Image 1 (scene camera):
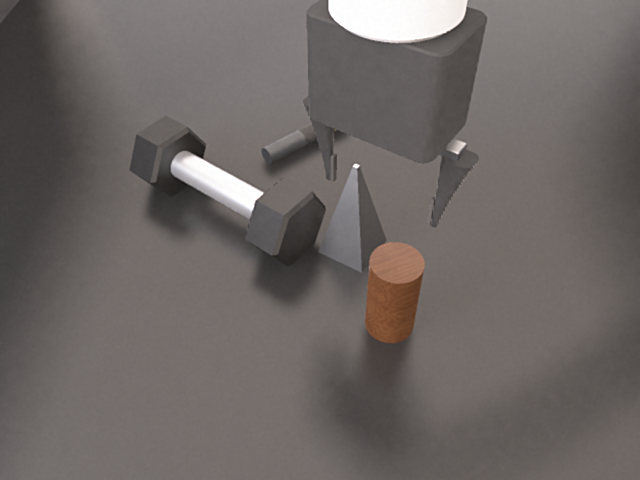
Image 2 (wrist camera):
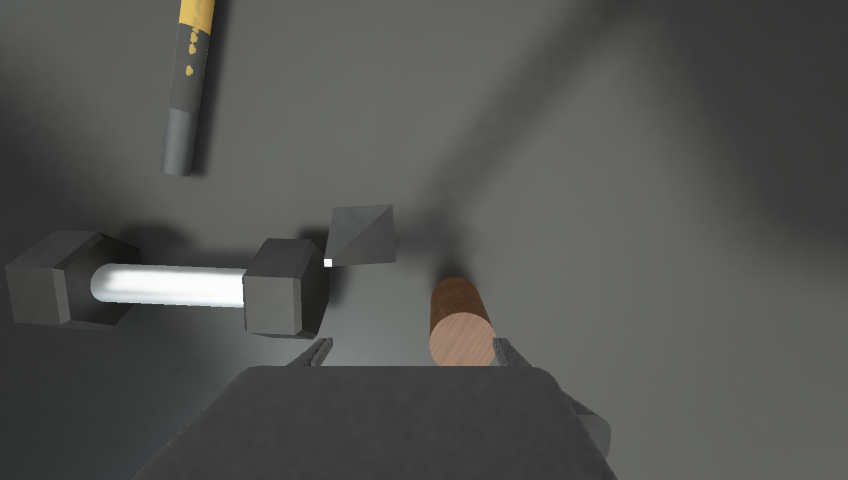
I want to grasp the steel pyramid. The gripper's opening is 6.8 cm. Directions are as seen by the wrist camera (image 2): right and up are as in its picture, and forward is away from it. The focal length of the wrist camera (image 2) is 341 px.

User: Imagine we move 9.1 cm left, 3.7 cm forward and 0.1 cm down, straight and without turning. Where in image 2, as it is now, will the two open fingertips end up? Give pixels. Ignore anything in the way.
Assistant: [182, 321] and [307, 321]

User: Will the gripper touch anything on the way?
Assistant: No.

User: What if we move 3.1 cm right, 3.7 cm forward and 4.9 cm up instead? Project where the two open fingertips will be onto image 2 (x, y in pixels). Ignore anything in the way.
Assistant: [408, 230] and [536, 228]

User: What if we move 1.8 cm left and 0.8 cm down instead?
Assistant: [290, 360] and [448, 360]

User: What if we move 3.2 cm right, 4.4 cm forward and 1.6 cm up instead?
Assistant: [411, 289] and [534, 288]

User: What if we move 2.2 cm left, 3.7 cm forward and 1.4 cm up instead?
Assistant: [310, 295] and [437, 294]

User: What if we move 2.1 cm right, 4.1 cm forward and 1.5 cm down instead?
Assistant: [390, 346] and [515, 346]

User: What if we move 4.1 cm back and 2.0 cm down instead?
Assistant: [297, 444] and [519, 446]

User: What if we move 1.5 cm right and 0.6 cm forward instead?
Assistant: [371, 337] and [524, 337]
